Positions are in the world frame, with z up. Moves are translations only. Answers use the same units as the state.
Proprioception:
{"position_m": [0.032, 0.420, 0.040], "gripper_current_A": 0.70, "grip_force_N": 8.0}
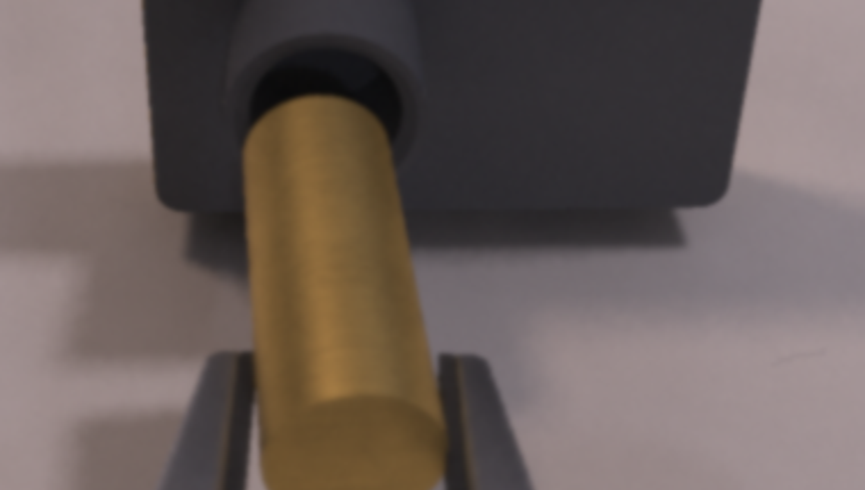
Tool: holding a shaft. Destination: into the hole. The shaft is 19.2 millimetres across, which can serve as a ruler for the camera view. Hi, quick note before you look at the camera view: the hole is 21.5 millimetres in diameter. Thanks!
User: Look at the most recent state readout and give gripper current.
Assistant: 0.70 A
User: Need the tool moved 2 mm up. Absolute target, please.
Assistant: [0.032, 0.420, 0.042]
